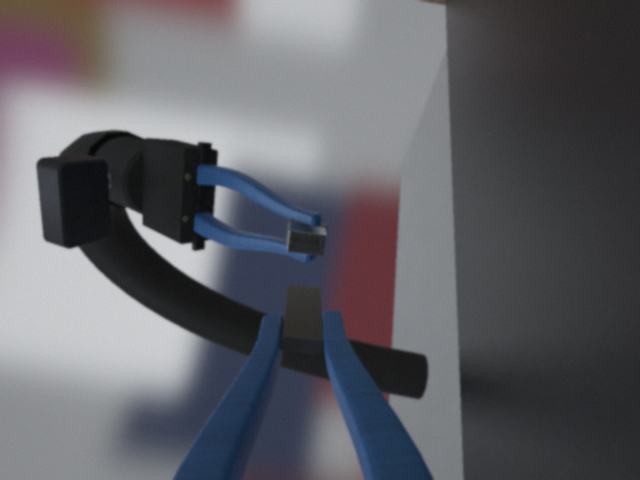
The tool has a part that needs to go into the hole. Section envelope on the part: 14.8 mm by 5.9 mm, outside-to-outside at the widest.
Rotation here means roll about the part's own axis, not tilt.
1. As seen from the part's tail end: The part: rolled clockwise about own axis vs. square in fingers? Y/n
Yes
